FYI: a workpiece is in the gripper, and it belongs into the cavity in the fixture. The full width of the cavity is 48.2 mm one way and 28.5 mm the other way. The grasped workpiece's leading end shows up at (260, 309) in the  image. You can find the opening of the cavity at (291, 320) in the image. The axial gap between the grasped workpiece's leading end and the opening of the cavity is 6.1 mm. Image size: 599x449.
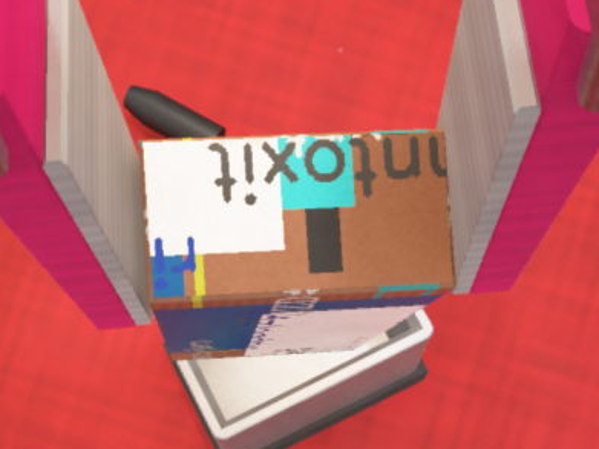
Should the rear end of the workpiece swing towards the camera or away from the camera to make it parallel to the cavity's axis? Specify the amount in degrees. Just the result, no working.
13 deg away

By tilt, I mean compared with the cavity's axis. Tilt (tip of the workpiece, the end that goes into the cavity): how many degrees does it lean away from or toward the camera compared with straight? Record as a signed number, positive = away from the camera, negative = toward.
13°

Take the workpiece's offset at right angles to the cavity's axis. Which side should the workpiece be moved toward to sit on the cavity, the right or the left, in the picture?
right

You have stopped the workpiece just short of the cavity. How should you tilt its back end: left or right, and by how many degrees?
Left, 6°

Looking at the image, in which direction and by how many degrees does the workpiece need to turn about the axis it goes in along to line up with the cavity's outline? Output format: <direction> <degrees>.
counterclockwise 23

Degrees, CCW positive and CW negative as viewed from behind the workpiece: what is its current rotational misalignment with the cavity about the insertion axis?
-23°

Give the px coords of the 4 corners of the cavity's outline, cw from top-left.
(173, 314), (353, 226), (412, 325), (225, 418)

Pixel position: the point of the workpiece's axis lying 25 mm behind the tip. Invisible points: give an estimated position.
(270, 286)

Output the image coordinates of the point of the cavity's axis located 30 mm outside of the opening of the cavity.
(288, 261)

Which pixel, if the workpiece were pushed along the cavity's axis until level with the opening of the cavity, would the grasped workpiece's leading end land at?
(262, 319)

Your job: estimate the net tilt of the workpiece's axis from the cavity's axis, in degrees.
15
